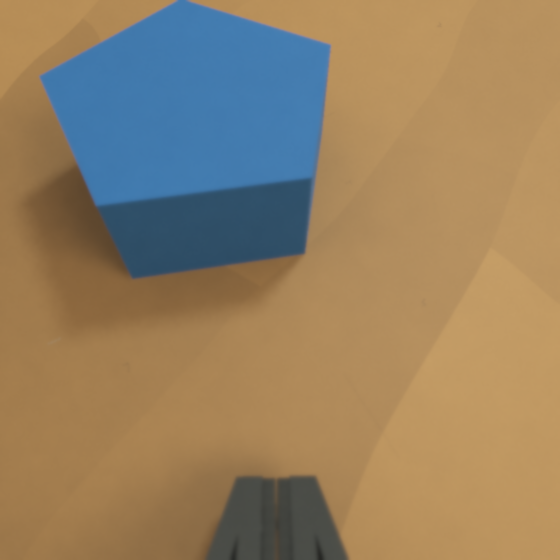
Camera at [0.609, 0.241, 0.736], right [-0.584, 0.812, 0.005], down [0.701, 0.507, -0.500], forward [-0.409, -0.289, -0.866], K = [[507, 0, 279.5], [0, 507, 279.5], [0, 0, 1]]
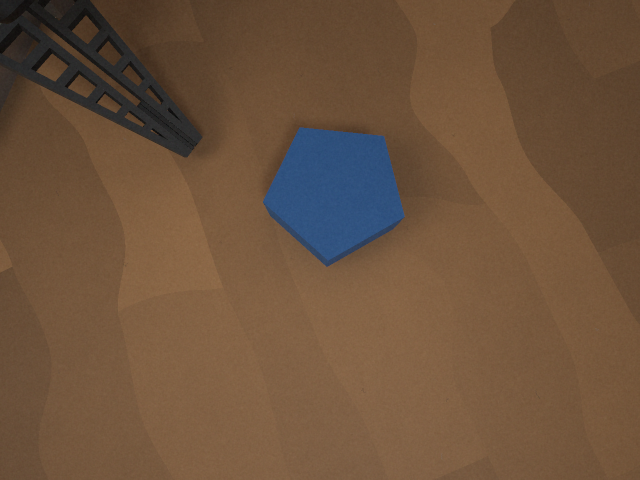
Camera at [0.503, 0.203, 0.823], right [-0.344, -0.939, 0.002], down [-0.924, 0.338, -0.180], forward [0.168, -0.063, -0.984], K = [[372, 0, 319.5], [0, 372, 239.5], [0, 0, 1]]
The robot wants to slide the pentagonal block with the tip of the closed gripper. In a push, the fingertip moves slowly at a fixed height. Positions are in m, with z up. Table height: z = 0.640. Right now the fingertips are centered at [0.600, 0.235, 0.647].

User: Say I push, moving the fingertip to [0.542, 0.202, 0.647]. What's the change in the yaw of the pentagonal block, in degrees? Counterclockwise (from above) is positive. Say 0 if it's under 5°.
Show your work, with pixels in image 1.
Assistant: The push goes from [276, 490] to [310, 181].
In image 1, it goes mostly up.
The center of mass is at [201, 138]. Projected to the push's height, it's at [204, 155].
The push's line passes right of the center of mass.
Pushing up, right of the center of mass, turns it counterclockwise.
Answer: 21
